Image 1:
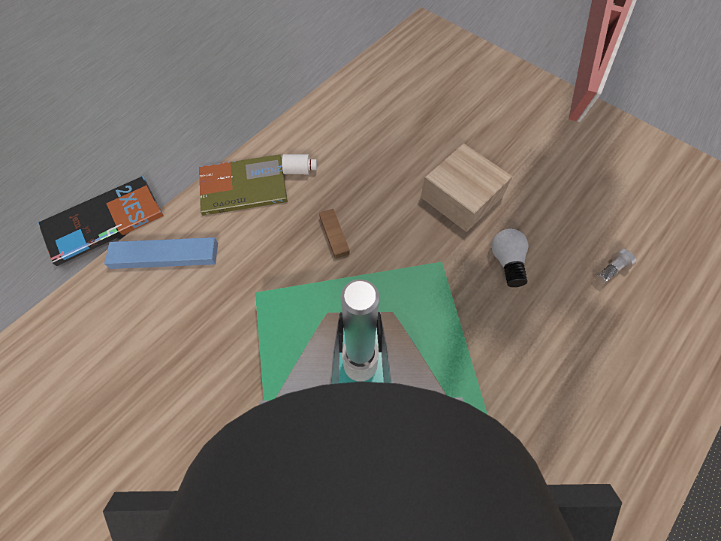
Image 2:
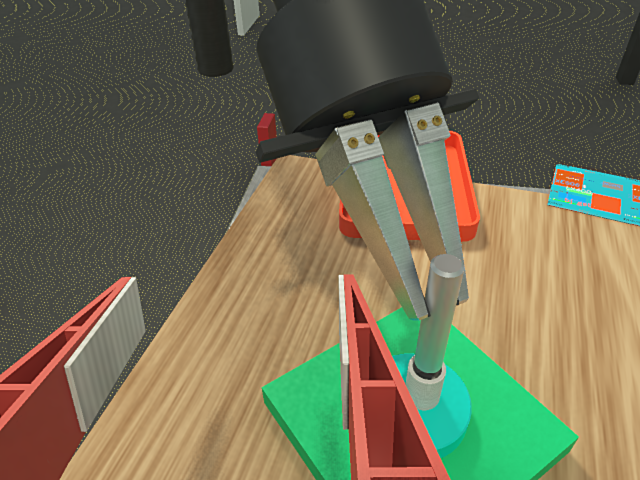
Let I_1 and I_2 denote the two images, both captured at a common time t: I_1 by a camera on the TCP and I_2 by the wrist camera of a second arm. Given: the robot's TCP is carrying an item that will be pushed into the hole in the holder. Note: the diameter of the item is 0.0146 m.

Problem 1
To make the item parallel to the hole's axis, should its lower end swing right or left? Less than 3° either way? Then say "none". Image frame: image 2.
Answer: none
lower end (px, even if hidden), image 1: (360, 350)
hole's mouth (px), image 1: (360, 352)
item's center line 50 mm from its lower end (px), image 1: (360, 316)
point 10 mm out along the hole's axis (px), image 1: (360, 346)
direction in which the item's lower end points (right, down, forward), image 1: [0.00, 0.45, 0.89]
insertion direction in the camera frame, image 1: [0.00, 0.44, 0.90]
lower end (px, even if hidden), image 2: (428, 363)
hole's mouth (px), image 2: (427, 367)
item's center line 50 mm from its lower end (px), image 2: (440, 299)
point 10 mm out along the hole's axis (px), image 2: (429, 355)
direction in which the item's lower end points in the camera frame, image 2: [0.02, 0.74, 0.67]
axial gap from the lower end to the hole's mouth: 3.7 mm
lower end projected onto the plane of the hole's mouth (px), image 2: (427, 367)
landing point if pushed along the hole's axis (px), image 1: (360, 352)

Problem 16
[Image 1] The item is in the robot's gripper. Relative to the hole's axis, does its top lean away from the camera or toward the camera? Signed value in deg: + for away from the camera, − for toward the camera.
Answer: 0
